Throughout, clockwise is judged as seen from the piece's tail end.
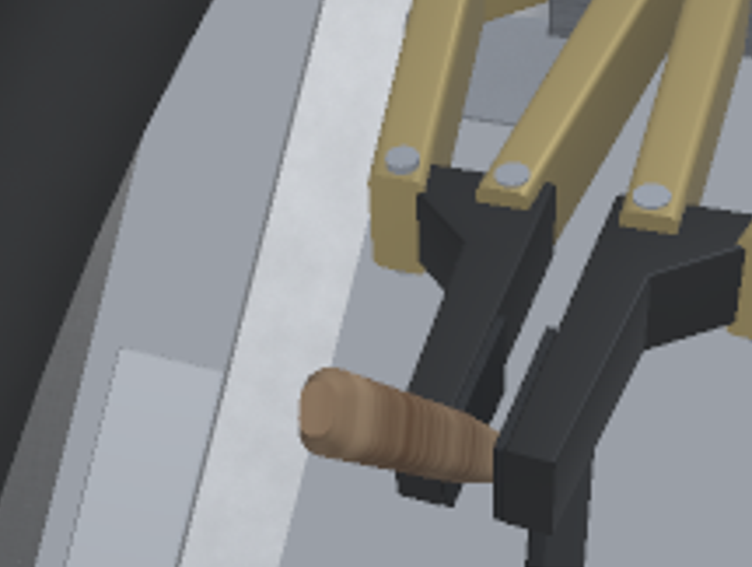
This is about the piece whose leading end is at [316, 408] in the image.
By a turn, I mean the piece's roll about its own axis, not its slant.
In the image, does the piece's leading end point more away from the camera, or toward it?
Toward

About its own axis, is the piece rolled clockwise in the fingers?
Yes
